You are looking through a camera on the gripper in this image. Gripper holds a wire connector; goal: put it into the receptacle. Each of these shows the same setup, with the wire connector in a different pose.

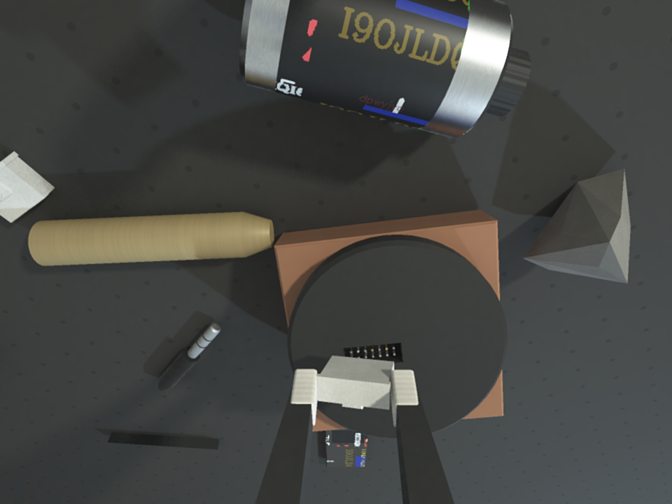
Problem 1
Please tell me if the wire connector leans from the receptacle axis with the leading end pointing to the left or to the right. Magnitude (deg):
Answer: 11° right
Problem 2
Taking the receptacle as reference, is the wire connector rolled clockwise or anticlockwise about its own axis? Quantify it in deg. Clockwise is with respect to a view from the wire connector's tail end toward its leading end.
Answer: 7° clockwise
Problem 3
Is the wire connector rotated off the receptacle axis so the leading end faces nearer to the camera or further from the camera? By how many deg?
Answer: 7° further
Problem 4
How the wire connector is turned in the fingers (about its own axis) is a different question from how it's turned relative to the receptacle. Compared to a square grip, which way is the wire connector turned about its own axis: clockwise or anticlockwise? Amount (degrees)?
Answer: 1° clockwise
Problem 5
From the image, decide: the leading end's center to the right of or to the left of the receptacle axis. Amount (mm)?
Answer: 4 mm left
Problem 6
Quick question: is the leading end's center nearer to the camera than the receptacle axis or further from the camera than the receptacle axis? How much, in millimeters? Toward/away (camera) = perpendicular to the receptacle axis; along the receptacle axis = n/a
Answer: 3 mm nearer
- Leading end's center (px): (362, 368)
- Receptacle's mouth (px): (372, 355)
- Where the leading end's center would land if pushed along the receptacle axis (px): (362, 350)
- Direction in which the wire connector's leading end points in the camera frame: [0.24, -0.15, 0.96]
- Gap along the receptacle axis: 15 mm

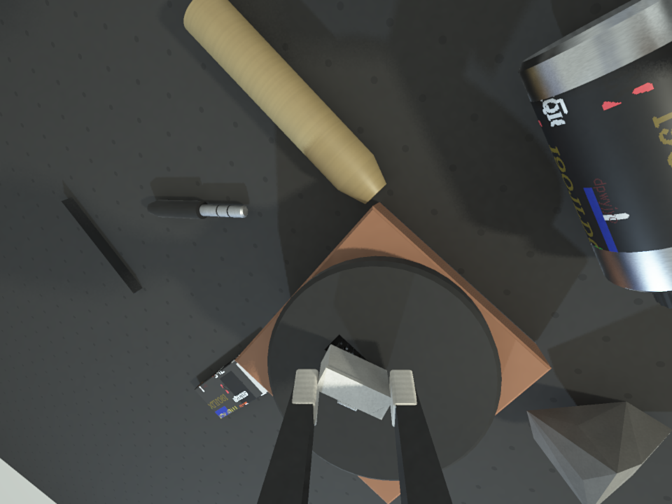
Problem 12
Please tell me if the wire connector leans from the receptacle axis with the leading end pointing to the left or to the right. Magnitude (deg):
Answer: 10° left
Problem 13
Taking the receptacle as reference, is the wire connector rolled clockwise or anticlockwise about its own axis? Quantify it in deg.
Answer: 15° anticlockwise
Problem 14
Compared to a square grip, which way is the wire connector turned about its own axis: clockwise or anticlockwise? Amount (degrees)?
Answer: 26° clockwise
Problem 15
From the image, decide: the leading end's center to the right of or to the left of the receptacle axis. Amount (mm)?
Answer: 0 mm
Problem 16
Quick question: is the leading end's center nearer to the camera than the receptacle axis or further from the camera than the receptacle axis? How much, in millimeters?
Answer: 0 mm
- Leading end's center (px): (353, 366)
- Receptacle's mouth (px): (354, 363)
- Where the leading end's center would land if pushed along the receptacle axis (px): (354, 363)
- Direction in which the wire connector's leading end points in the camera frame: [0.04, -0.22, 0.97]
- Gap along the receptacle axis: 2 mm

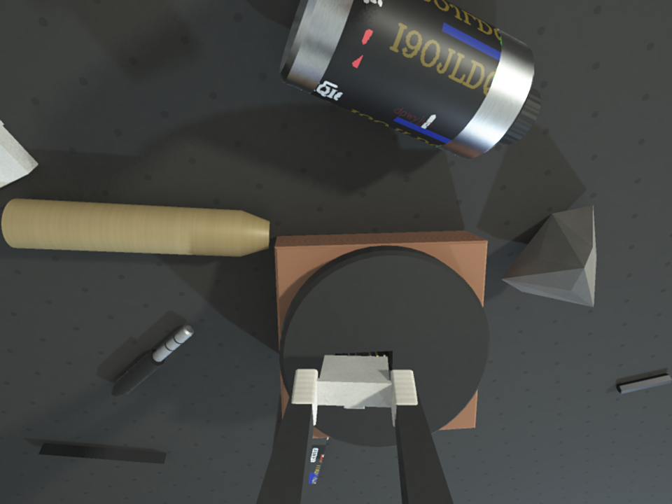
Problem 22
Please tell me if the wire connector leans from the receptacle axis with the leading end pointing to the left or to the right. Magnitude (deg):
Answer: 9° right
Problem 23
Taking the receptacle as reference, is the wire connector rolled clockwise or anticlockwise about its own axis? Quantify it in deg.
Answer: 0°
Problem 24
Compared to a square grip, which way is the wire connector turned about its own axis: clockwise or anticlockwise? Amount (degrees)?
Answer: 0°
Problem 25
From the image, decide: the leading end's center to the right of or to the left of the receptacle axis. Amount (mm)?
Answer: 4 mm left
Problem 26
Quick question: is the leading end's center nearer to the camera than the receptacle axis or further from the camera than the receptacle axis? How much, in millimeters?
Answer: 8 mm nearer
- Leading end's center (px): (355, 365)
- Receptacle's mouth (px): (364, 362)
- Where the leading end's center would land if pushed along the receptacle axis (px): (351, 347)
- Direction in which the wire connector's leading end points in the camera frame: [0.08, -0.23, 0.97]
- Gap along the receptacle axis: 16 mm

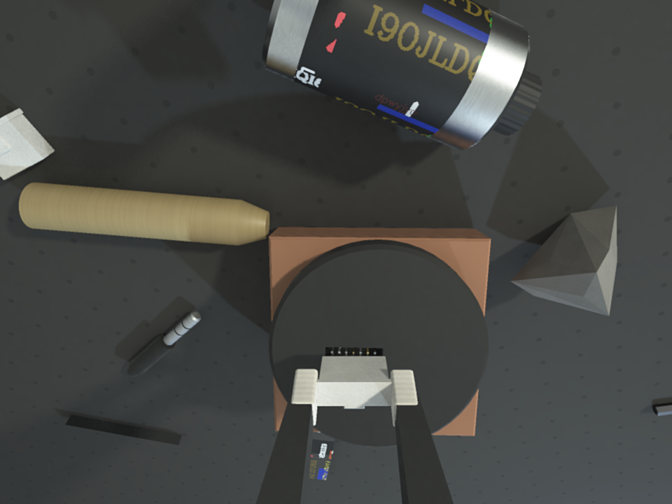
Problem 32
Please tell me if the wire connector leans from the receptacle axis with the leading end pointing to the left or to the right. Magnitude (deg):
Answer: 0°
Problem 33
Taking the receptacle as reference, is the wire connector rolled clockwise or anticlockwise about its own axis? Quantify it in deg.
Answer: 2° anticlockwise
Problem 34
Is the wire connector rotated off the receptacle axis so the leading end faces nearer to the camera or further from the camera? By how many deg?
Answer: 0°
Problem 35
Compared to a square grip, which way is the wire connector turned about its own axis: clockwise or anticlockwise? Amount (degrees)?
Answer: 1° anticlockwise
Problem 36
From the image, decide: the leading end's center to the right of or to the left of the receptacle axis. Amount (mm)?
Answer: 0 mm
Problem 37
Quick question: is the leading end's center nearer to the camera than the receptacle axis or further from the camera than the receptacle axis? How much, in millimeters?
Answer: 3 mm nearer
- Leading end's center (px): (353, 366)
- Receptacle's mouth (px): (353, 357)
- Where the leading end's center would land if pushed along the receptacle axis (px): (353, 351)
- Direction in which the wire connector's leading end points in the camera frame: [0.04, -0.22, 0.97]
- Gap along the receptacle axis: 13 mm

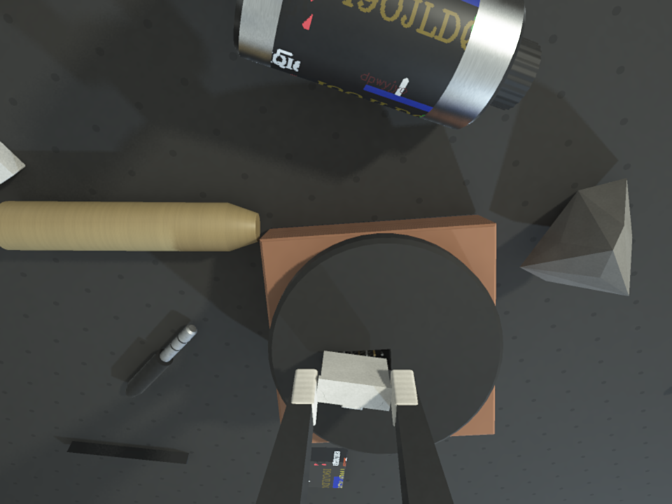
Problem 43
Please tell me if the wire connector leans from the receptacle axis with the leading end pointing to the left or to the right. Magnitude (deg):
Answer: 1° right
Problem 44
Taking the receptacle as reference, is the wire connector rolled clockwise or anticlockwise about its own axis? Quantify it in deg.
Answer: 11° clockwise
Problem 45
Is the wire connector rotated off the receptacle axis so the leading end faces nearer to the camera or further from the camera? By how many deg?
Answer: 3° nearer
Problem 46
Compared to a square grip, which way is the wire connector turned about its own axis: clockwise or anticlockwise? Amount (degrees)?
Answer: 8° clockwise
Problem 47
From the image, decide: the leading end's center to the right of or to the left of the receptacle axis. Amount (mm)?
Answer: 2 mm left
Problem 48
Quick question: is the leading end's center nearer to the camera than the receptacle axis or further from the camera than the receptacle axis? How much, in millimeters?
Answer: 0 mm
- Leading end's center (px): (353, 364)
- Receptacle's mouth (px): (359, 361)
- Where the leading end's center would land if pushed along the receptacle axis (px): (353, 361)
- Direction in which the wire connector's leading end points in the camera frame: [0.03, -0.28, 0.96]
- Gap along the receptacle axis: 2 mm

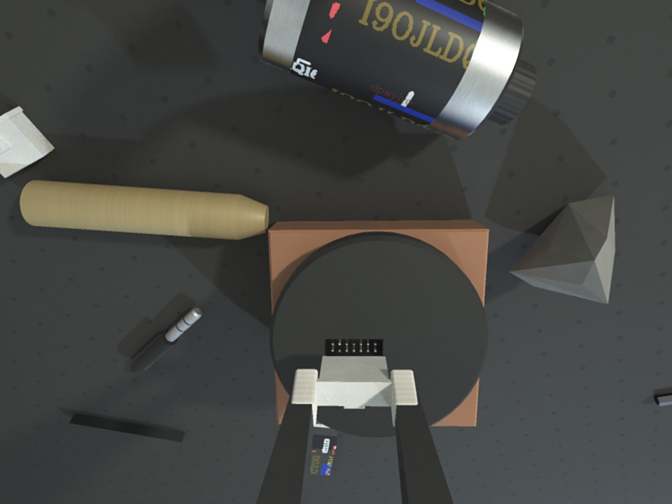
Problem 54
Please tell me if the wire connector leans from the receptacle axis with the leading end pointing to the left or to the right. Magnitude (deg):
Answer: 0°
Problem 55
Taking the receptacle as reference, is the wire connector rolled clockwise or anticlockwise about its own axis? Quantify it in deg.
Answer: 0°
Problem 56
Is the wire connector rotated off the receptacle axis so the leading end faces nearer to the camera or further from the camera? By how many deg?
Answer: 0°
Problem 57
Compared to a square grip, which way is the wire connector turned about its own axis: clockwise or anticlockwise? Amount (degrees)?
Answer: 0°
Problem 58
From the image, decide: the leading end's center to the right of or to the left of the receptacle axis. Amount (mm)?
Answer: 0 mm
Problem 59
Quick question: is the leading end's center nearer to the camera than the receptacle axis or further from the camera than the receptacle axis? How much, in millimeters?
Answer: 0 mm
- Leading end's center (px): (353, 366)
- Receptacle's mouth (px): (353, 349)
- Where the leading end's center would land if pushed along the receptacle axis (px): (353, 349)
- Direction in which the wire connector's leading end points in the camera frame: [0.04, -0.22, 0.97]
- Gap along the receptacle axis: 15 mm

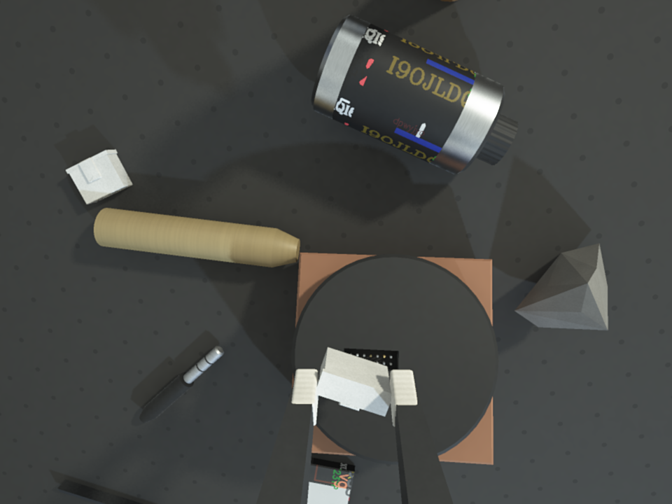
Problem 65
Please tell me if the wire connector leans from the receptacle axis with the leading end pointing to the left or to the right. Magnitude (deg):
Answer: 1° left
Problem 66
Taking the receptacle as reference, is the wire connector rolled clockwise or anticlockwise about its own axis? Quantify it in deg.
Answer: 17° clockwise
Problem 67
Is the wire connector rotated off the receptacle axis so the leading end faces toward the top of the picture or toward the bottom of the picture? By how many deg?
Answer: 21° up
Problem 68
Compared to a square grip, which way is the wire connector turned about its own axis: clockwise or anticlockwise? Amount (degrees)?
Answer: 19° clockwise
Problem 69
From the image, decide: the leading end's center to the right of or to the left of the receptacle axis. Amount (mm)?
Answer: 7 mm left
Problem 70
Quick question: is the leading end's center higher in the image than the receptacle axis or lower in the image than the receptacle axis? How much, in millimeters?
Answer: 0 mm
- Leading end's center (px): (353, 366)
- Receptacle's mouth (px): (370, 359)
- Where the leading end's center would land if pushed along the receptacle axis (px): (355, 359)
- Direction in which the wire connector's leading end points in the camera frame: [0.04, -0.22, 0.97]
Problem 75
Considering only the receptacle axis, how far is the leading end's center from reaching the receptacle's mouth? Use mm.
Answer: Hard to tell when looking along the axis: about 9 to 30 mm. A look from the side would help.
